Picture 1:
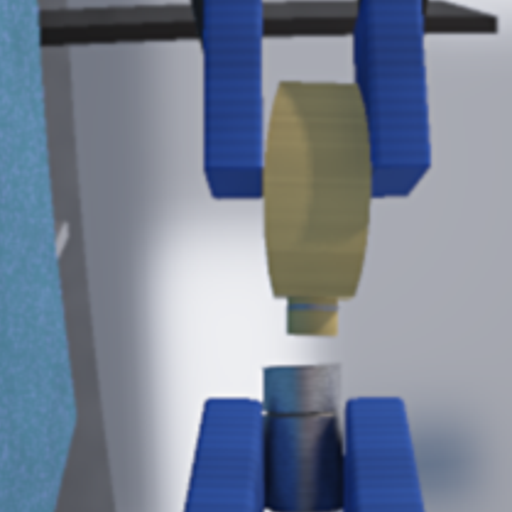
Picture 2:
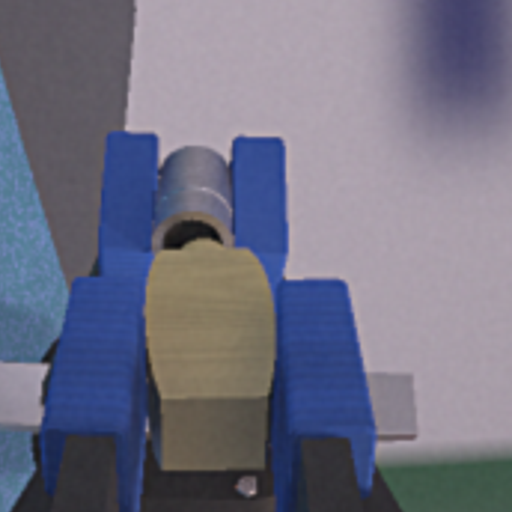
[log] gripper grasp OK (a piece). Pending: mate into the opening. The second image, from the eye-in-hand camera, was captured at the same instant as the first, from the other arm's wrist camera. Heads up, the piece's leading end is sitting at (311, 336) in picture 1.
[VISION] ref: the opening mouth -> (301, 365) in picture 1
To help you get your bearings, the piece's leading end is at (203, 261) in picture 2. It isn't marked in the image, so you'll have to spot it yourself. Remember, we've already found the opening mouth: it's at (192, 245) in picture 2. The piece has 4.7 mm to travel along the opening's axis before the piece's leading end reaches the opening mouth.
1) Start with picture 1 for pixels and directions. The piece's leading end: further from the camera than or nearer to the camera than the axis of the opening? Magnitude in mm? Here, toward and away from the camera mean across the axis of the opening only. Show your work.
Picture 1: tip at (311, 336), opening at (301, 365)
Picture 2: tip at (203, 261), opening at (192, 245)
Let g be the gap along the axis, d the offset away from picture 1's camera, and s the offset to the right in picture 1
s ≈ 1.7 mm
In picture 1 it looks 4.7 mm out along the axis: 1.0 g + 0.02 d = 4.7
In picture 2 it looks 2.4 mm out along the axis: 0.52 g - 0.85 d + 0.01 s = 2.4
Solving: g = 4.7 mm, d = 0.1 mm
Answer: further, 0.1 mm
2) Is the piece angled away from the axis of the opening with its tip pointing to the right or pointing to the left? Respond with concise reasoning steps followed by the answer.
Tip at (311, 336)
30 mm back along its center line: (315, 155)
If it were straight, that would be at (307, 154)
The difference has a component of 7.9 px to the right
At about 6.01 px/mm, that's 7.9 / 6.01 = 1.3 mm
Its rear end leans asin(1.3 / 30) = 2° that way, so its tip points to the left
Answer: left
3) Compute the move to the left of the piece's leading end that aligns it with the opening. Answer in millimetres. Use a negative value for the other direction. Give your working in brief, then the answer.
Tip at (311, 336), opening at (301, 365)
Gap along the axis ≈ 4.7 mm
Pushed straight in, it lands at (312, 365)
Its miss has a component of 10.9 px to the right
Scale that way ≈ 6.21 px/mm
Offset = 10.9 / 6.21 = 1.8 mm
Answer: 1.8
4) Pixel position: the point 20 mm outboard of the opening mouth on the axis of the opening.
(298, 242)
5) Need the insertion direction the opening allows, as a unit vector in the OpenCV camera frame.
[0.02, 0.98, -0.20]
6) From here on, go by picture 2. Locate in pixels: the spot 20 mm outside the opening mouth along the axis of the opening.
(189, 318)
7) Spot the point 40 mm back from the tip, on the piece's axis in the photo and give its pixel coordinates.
(213, 430)
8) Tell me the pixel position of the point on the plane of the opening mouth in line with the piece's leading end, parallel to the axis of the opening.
(203, 246)
